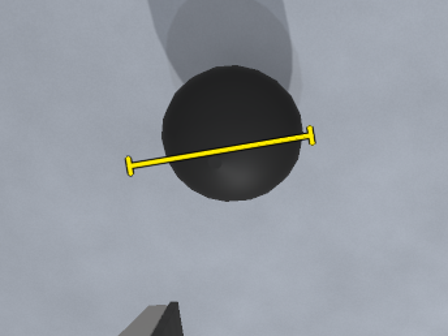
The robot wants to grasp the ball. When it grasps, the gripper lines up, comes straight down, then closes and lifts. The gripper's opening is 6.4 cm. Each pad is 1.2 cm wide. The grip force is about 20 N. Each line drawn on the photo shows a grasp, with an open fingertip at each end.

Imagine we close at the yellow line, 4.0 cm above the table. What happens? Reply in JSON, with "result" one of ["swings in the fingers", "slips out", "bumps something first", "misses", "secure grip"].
{"result": "slips out"}
